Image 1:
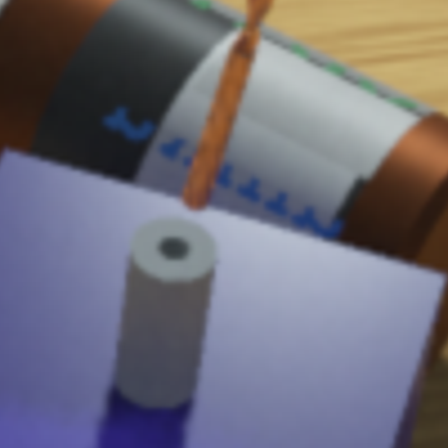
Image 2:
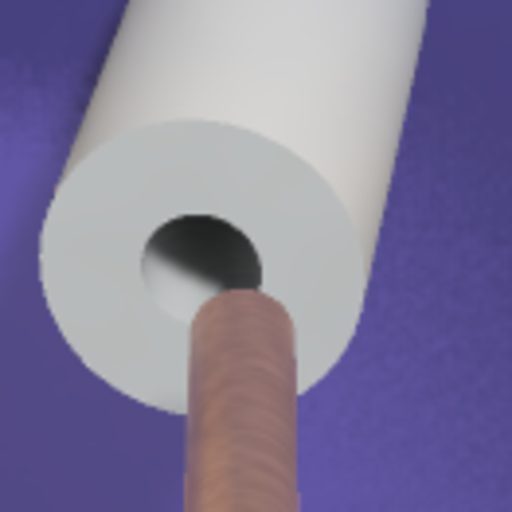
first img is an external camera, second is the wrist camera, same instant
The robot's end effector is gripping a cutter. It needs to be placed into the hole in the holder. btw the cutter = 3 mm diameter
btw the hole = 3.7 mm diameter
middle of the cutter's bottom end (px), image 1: (194, 203)
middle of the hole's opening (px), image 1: (174, 248)
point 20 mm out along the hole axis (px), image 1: (192, 115)
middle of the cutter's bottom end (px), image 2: (242, 331)
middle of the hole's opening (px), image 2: (201, 270)
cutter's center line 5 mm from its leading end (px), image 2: (241, 422)
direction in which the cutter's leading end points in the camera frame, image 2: [0.03, -0.29, 0.96]
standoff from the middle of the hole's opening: 5.5 mm
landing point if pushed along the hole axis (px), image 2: (267, 242)
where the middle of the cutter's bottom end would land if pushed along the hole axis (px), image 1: (188, 239)
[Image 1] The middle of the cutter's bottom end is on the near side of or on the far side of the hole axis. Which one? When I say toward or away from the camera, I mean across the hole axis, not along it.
far side
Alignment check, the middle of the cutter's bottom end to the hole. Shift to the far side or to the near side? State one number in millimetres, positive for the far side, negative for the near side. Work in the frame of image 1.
-1.7
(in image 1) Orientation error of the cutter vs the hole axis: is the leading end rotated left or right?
left
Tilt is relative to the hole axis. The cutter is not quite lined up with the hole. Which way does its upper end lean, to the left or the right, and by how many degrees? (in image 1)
To the right, 7°
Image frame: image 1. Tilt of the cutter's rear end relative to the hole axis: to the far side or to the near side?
far side
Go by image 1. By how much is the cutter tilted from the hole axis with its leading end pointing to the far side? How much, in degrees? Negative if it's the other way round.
-2
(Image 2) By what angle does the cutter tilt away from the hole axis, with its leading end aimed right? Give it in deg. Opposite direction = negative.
-7
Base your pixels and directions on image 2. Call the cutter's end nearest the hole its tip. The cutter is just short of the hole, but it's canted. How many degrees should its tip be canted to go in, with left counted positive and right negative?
-7°
